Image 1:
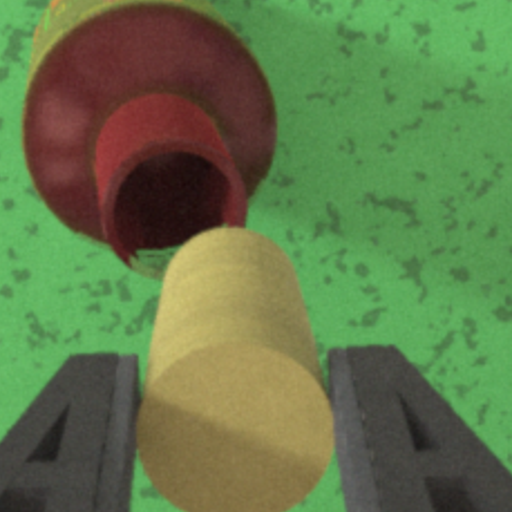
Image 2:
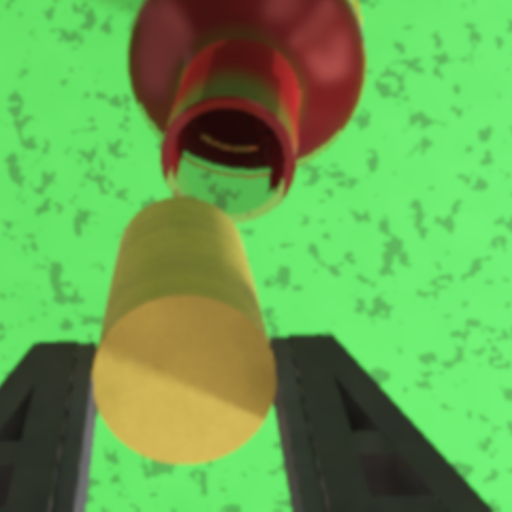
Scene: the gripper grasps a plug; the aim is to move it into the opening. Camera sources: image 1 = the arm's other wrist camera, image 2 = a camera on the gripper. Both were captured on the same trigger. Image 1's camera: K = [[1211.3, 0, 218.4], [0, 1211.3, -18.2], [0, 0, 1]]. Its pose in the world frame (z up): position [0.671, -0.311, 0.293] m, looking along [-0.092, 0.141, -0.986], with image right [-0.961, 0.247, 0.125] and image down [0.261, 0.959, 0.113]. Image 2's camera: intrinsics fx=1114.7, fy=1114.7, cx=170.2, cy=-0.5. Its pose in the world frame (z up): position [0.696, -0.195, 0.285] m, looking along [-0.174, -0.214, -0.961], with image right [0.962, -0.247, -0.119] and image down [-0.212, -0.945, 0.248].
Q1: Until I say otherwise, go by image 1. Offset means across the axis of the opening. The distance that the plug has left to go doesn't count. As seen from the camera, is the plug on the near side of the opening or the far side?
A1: far

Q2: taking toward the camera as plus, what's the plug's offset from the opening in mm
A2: -1.2 mm

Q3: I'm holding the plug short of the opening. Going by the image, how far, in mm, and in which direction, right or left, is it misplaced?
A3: 3.5 mm, right

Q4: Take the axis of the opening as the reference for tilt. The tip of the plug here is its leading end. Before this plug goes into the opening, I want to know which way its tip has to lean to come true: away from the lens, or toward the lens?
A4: Away from the lens

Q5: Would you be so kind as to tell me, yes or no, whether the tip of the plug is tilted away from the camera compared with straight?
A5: No

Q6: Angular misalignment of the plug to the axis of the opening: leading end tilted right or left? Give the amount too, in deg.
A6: Right, 8°
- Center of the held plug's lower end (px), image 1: (231, 291)
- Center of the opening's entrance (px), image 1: (175, 211)
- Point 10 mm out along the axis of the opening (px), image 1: (181, 234)
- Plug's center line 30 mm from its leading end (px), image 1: (235, 433)
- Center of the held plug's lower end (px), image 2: (180, 255)
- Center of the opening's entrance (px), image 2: (227, 161)
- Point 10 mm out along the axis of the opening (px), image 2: (222, 188)
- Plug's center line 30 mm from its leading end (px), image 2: (184, 379)
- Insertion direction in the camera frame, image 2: [0.12, -0.25, 0.96]
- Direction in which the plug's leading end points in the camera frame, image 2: [0.00, -0.18, 0.98]
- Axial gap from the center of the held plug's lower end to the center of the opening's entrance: 31.2 mm
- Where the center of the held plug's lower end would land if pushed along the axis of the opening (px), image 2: (203, 160)
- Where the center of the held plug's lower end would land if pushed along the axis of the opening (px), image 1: (201, 211)

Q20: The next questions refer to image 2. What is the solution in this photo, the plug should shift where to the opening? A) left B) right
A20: B

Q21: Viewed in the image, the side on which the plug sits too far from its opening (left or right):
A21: Left

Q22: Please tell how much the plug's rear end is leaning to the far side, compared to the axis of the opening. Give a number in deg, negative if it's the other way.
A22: -5

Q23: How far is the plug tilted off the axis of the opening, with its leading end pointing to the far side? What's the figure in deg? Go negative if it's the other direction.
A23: 5
